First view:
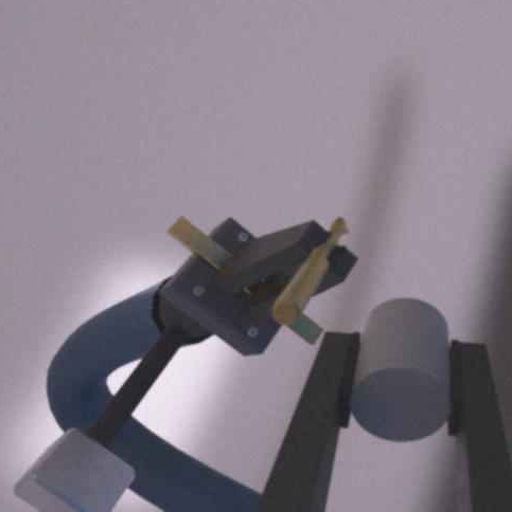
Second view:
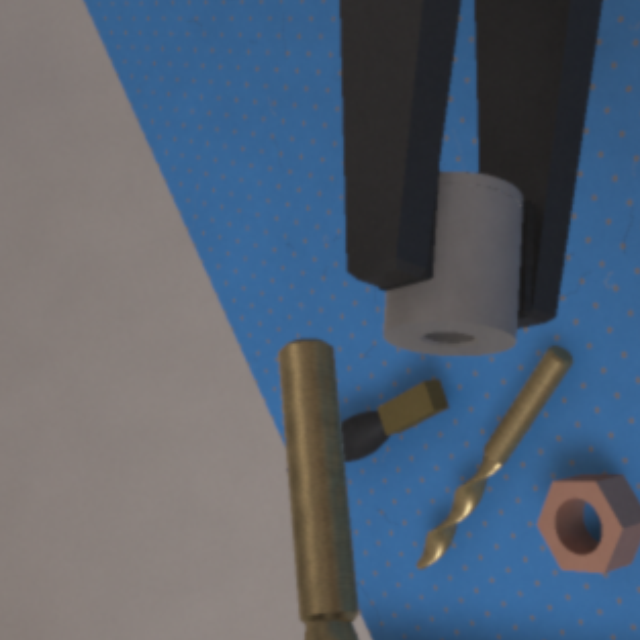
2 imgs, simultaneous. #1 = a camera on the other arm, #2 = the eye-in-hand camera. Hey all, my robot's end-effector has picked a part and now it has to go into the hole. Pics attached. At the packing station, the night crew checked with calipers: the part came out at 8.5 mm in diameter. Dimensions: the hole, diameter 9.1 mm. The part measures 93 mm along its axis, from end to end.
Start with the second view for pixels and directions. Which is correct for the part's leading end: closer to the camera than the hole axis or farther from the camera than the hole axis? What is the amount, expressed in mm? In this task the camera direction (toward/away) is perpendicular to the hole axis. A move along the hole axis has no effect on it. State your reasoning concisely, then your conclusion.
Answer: The second view: leading end at (305, 346), hole at (449, 339)
The first view: leading end at (285, 313), hole at (406, 332)
Let g be the gap along the axis, d the offset away from the second view's camera, and s the offset to the right in the second view
s ≈ -23.3 mm
In the second view it looks 2.1 mm out along the axis: 0.97 g + 0.26 d + 0.02 s = 2.1
In the first view it looks -35.6 mm across the axis (right is positive): 0.67 d + 0.74 s = -35.6
Solving: g = 10.0 mm, d = -27.4 mm
Answer: 27.4 mm closer
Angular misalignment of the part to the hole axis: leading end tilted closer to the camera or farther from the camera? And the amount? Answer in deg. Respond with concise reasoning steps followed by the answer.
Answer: If it were straight, the part would be seen about 76° from end-on
It's seen about 68° from end-on
Its rear end leans 76 - 68 = 8° closer to the camera, so its leading end points farther from the camera
Answer: 8° farther
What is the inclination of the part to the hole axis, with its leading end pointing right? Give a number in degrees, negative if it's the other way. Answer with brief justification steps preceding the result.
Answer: Leading end at (305, 346)
30 mm back along its center line: (322, 540)
If it were straight, that would be at (290, 544)
The difference has a component of 33.7 px right
At about 6.87 px/mm, that's 33.7 / 6.87 = 4.9 mm
Its rear end leans asin(4.9 / 30) = 9° that way, so its leading end points left
Answer: -9
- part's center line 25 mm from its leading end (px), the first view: (306, 281)
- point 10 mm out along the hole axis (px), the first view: (407, 310)
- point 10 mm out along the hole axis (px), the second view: (446, 395)
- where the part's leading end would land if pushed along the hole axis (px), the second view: (310, 284)
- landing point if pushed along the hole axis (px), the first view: (276, 335)
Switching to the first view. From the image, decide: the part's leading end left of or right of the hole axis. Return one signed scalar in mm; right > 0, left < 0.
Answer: -34.4
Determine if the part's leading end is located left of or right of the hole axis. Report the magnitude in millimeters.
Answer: 34.4 mm left
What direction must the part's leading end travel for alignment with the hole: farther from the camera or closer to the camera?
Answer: closer
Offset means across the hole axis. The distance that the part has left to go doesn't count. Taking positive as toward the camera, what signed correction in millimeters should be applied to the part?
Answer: +10.4 mm
